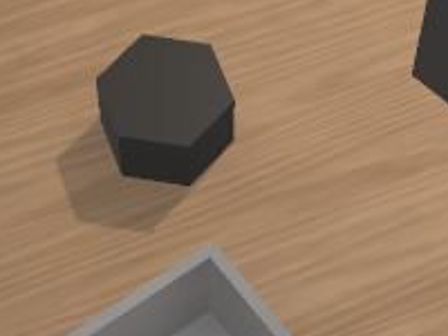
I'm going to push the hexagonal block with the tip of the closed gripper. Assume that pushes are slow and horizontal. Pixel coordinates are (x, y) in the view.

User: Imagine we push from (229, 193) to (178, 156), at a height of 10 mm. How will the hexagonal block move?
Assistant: It slides, and turns clockwise by about 10° (seen from above).
